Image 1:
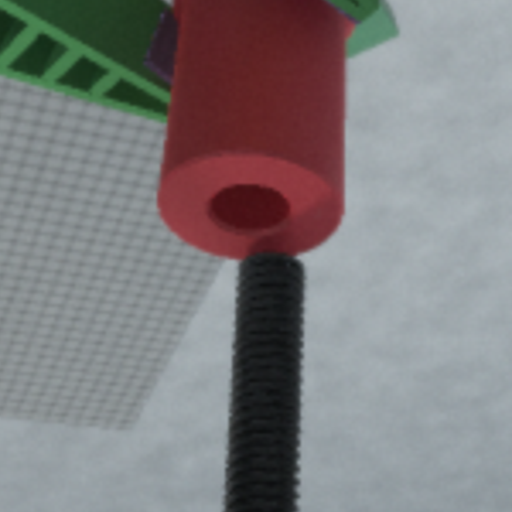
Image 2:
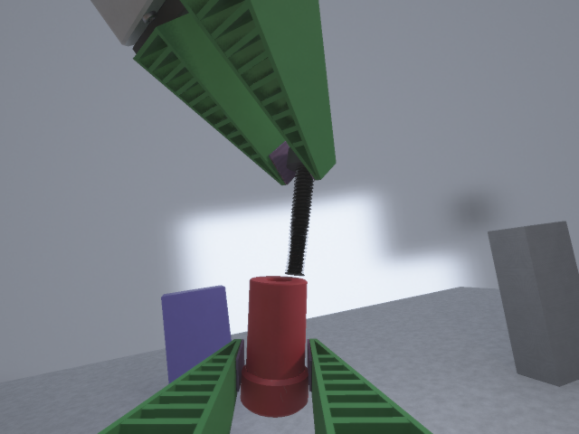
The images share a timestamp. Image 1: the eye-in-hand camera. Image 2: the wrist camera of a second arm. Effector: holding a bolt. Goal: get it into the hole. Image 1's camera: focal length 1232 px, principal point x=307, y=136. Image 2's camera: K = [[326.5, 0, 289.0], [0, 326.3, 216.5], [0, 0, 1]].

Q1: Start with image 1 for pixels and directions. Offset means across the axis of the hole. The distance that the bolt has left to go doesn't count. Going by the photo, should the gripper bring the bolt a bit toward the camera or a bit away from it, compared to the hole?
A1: A bit toward the camera, 9 mm.
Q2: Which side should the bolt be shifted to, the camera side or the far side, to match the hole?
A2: The camera side, 9 mm.
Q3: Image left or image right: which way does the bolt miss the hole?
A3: Image right
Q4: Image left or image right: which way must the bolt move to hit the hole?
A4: Image left
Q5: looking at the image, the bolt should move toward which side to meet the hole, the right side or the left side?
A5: the left side
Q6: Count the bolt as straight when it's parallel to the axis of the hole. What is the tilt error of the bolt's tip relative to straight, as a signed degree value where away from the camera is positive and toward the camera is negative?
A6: -6°
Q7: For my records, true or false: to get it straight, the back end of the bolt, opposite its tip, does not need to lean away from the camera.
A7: True
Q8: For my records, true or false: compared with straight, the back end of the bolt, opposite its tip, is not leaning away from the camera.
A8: False
